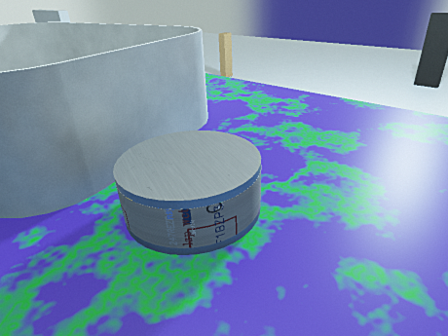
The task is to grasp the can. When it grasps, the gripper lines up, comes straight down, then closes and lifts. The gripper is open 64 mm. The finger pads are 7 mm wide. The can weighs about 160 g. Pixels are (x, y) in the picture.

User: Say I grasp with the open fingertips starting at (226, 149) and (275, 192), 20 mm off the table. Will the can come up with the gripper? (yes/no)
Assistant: no
